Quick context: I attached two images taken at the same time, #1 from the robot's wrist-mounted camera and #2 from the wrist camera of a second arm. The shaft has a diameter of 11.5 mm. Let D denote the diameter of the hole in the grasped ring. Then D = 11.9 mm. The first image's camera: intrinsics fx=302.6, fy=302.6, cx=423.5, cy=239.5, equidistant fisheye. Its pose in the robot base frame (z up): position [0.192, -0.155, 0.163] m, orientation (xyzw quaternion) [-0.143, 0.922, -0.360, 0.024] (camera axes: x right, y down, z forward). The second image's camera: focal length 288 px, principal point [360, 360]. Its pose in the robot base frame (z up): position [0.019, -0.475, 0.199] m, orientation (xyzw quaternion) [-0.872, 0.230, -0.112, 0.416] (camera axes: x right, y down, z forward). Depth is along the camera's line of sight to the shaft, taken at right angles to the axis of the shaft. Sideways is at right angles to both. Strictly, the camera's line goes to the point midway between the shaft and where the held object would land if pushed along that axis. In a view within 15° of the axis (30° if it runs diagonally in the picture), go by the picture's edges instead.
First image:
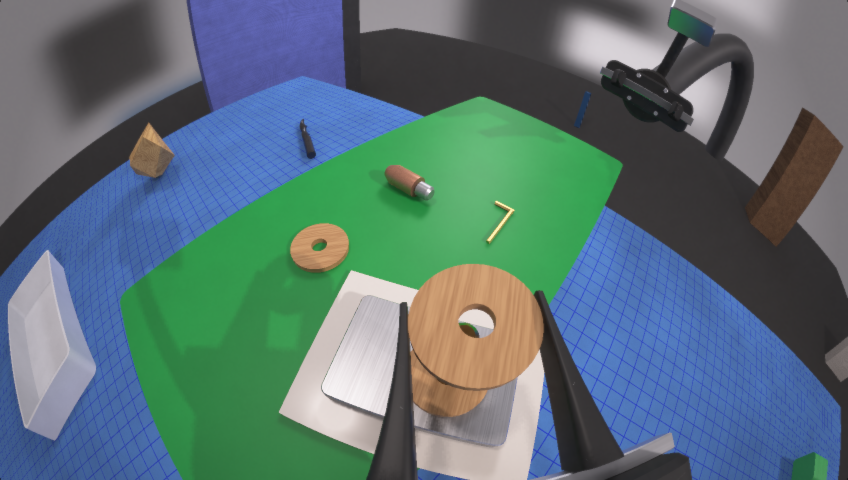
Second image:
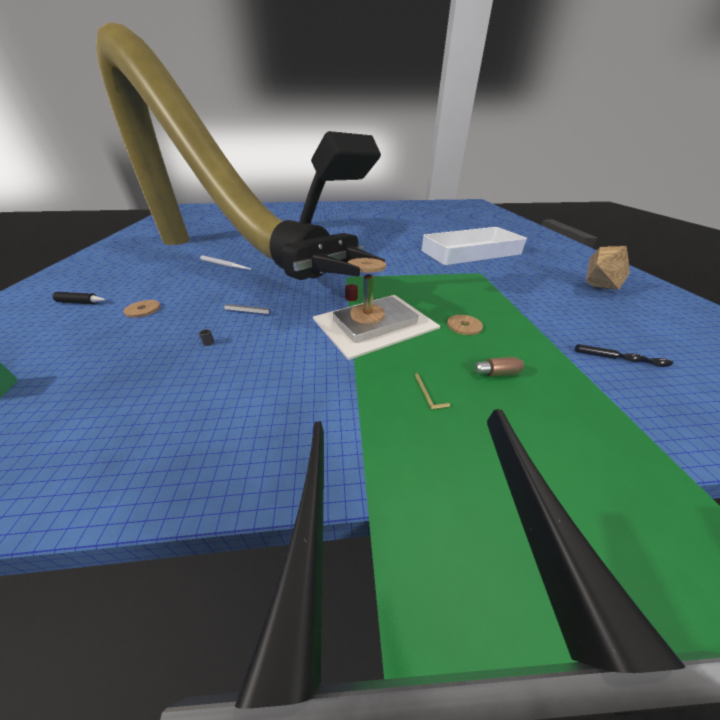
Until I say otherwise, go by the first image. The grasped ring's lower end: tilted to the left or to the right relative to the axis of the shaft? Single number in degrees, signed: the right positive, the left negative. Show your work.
Lower end at [475, 325]
10 mm back along its center line: [479, 312]
If it were straight, that would be at [482, 311]
The difference has a component of 1.8 px to the left
At about 3.37 px/mm, that's 1.8 / 3.37 = 0.5 mm
Its top leans asin(0.5 / 10) = 3° that way, so its lower end points to the right
=> +3

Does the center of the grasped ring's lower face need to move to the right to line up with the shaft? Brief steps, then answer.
Lower end at [475, 325], shaft at [464, 334]
Gap along the axis ≈ 10.0 mm
Pushed straight on, it lands at [469, 338]
Its miss has a component of 6.2 px to the right
Scale that way ≈ 2.83 px/mm
Offset = 6.2 / 2.83 = 2.2 mm
=> No

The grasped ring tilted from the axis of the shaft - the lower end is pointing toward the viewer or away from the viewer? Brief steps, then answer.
Lower end at [475, 325]
10 mm back along its center line: [479, 312]
If it were straight, that would be at [482, 311]
The difference has a component of 2.2 px toward the viewer
At about 2.89 px/mm, that's 2.2 / 2.89 = 0.8 mm
Its top leans asin(0.8 / 10) = 5° that way, so its lower end points away from the viewer
=> Away
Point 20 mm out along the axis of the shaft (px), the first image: [476, 306]
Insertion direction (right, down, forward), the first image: [-0.06, 0.67, 0.74]
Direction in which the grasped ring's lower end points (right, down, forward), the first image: [0.02, 0.64, 0.77]
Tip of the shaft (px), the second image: [368, 275]
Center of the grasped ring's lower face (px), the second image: [366, 267]
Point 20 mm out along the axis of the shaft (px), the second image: [368, 258]
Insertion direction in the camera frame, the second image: [0.00, 0.78, 0.63]
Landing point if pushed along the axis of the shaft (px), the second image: [366, 275]

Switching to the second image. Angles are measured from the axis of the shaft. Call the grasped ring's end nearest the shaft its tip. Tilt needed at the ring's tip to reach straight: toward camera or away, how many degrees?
Away, 5°

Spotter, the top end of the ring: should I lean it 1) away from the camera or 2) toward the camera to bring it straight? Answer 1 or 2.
2

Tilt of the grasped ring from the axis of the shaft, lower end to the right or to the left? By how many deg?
1° left

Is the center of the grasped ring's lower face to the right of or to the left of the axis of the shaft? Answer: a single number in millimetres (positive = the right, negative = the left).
-2.3

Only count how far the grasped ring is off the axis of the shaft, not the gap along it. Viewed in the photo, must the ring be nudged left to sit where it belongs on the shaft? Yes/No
No
